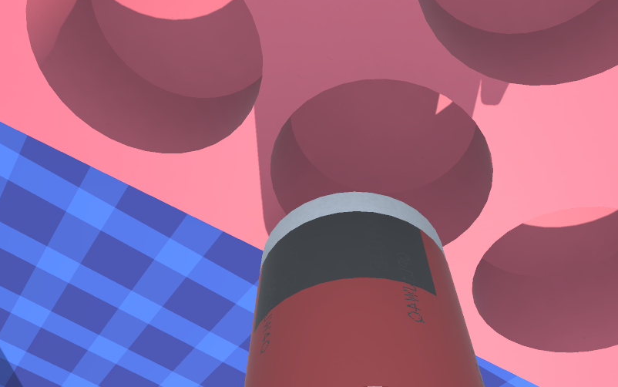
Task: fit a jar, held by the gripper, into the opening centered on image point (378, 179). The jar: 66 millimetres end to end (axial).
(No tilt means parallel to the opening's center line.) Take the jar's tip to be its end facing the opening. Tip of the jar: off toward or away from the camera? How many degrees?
Away, 3°

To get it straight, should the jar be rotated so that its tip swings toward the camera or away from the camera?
Toward the camera

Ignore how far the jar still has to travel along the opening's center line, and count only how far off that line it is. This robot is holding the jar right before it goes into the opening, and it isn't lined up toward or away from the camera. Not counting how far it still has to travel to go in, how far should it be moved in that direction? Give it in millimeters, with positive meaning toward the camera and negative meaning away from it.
+18 mm

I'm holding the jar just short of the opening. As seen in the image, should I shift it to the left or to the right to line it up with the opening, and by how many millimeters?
To the right, 4 mm

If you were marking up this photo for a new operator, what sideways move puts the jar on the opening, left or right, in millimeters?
Right, 4 mm

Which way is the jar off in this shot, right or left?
It's off to the left.

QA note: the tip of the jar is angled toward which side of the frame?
Left

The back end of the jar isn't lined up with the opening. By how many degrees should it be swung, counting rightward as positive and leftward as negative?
-7°

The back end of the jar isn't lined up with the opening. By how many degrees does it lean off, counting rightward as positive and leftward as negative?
+7°
